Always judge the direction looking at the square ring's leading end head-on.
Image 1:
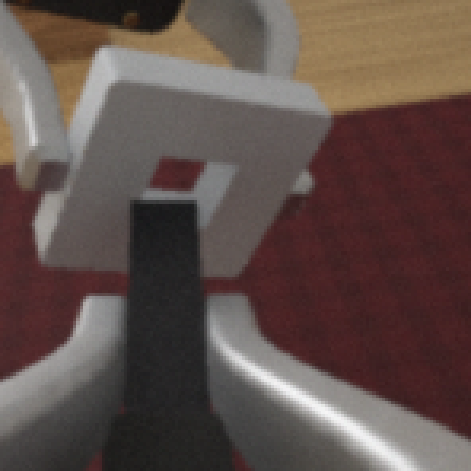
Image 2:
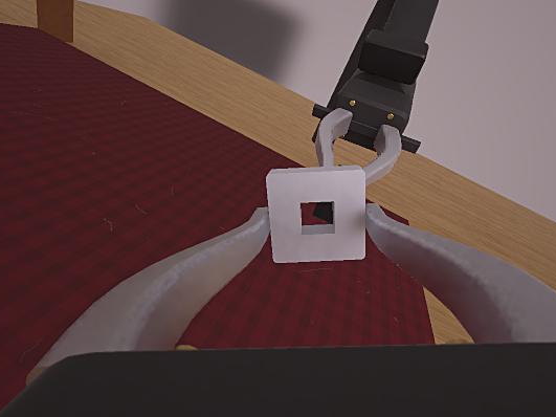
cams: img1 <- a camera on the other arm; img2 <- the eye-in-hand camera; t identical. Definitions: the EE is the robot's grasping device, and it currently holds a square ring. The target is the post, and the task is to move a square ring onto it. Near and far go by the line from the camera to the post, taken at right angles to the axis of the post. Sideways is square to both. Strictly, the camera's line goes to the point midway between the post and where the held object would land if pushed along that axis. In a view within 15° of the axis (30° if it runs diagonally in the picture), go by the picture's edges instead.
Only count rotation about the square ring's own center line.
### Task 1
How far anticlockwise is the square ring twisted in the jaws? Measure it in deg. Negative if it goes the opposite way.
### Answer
0
